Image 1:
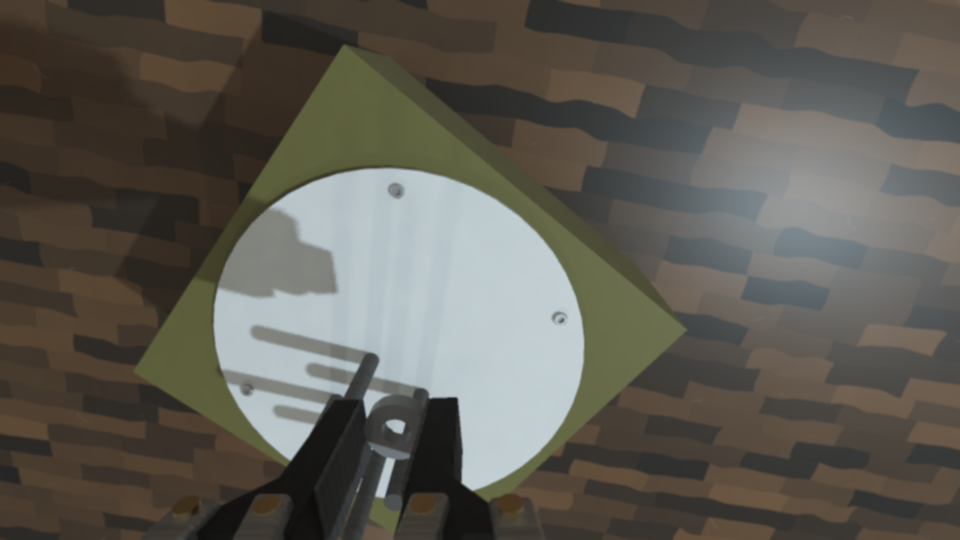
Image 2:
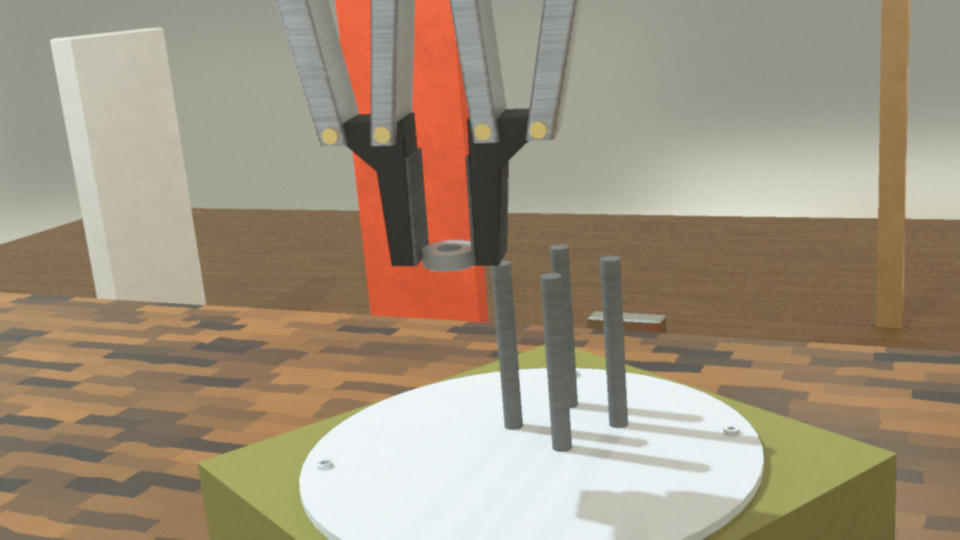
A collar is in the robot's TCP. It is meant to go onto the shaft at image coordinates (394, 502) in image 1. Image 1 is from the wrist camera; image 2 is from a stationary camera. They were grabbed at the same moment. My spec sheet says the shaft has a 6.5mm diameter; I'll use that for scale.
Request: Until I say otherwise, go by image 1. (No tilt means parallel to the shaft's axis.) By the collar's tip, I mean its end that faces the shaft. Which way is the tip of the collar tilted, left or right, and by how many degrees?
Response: Right, 2 degrees
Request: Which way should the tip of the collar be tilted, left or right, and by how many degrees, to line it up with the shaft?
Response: Left, 2 degrees
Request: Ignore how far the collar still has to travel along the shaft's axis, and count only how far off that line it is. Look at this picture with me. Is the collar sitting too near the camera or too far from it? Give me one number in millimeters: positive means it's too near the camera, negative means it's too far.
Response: +37.2 mm
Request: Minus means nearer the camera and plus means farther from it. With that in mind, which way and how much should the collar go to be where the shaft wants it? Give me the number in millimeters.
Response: +37.2 mm
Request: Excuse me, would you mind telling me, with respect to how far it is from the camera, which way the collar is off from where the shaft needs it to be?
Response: Too near the camera
